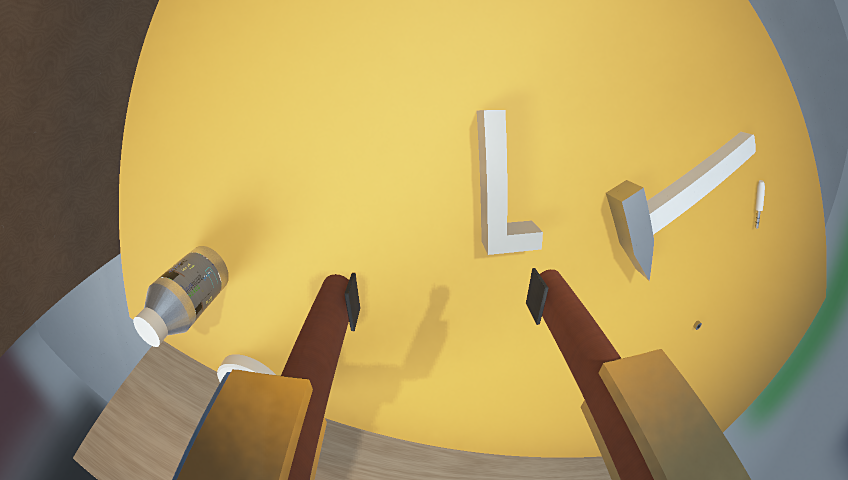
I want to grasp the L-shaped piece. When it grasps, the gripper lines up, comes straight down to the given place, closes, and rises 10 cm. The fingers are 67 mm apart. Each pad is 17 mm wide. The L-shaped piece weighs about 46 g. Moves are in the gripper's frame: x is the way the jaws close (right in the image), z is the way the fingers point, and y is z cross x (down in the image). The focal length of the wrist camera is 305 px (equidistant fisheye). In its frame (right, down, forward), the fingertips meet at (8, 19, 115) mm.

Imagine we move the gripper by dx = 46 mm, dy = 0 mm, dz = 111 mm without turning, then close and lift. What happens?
It's held firmly, and lifts cleanly.

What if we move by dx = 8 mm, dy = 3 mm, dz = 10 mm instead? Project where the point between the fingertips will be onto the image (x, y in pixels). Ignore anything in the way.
(462, 282)

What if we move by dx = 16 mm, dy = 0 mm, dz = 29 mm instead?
(473, 254)

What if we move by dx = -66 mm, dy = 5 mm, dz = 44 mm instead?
(314, 252)

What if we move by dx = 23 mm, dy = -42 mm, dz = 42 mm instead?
(487, 161)

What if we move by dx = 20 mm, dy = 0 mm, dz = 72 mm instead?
(468, 222)

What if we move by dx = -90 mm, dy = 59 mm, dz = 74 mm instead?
(308, 301)

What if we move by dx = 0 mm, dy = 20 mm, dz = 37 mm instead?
(438, 282)

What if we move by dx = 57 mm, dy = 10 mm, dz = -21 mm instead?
(595, 332)
